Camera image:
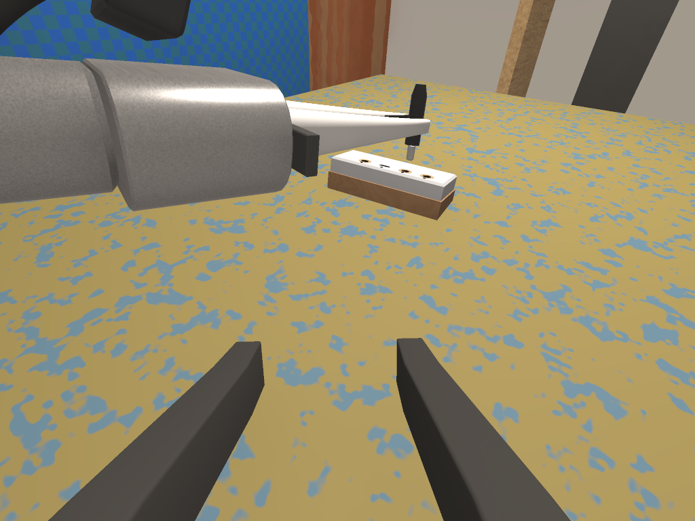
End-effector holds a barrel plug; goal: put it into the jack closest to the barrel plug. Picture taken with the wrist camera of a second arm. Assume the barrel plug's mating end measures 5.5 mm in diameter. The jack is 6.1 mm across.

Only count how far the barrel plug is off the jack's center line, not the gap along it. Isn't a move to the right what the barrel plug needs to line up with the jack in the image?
No
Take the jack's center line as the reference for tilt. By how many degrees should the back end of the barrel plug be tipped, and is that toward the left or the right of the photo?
2°, toward the right.
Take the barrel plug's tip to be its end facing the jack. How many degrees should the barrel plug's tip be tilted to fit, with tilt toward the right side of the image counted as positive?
-2°
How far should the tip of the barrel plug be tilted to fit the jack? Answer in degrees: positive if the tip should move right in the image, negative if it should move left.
-2°
